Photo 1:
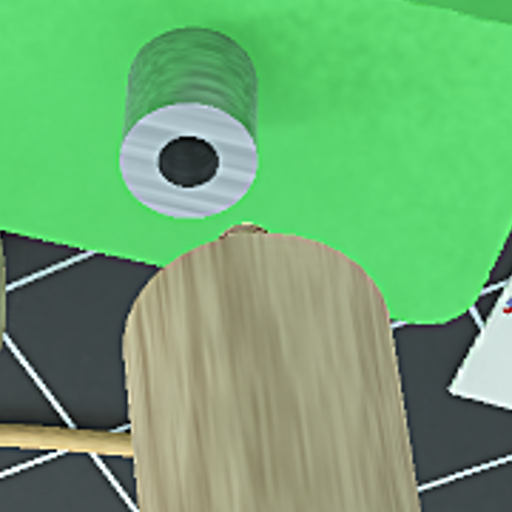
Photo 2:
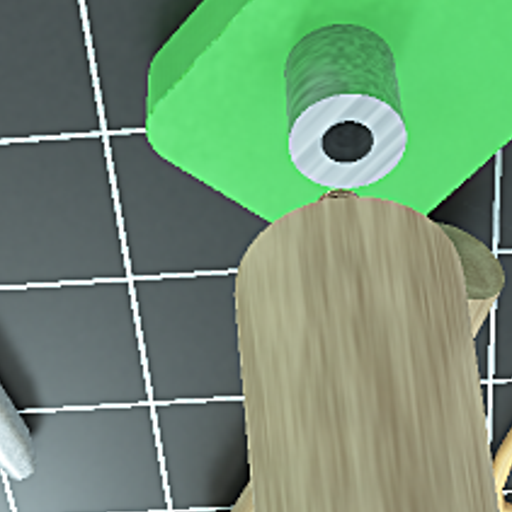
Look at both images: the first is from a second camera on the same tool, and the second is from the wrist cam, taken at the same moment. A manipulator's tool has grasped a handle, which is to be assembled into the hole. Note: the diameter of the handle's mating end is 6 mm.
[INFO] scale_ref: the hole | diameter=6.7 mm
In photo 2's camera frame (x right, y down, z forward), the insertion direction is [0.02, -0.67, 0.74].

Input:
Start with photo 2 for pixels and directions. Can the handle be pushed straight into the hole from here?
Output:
Not yet. Swing the handle's rear end 5 deg to the far side, pivoting on its tip. Shift the handle 1.8 mm right and 8.1 mm to the far side. Then slide it straight in.
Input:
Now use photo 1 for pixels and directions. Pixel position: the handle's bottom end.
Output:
(244, 247)
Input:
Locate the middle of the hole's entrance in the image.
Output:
(188, 162)
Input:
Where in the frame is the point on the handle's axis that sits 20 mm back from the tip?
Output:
(260, 375)
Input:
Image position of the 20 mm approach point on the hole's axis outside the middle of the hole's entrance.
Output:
(182, 272)
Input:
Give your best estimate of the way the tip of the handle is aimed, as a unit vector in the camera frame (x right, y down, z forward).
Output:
[0.02, -0.61, 0.80]
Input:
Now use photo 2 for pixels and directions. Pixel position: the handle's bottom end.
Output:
(339, 209)
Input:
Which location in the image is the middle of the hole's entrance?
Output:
(347, 142)
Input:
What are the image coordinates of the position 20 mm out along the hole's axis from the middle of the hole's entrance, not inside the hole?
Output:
(358, 242)
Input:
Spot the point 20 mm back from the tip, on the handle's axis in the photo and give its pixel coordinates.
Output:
(352, 317)
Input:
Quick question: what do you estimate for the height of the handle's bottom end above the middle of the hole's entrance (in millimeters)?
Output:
23.5 mm
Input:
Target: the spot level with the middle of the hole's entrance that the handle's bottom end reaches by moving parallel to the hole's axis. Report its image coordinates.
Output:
(327, 91)
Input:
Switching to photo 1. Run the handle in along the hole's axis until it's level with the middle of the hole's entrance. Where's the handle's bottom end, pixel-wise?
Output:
(245, 117)
